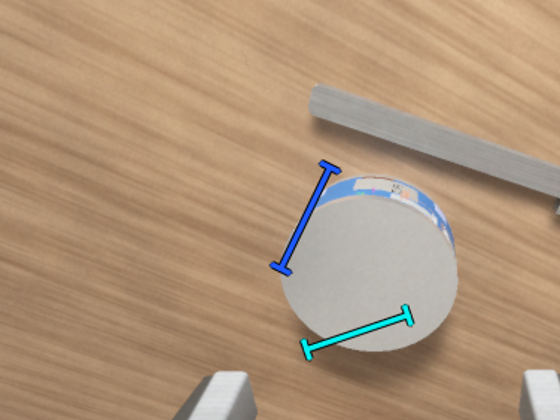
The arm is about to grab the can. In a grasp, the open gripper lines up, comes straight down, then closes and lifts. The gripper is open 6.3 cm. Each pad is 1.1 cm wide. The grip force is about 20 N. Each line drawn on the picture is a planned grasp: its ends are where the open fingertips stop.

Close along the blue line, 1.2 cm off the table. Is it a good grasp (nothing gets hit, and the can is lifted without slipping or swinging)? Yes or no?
No
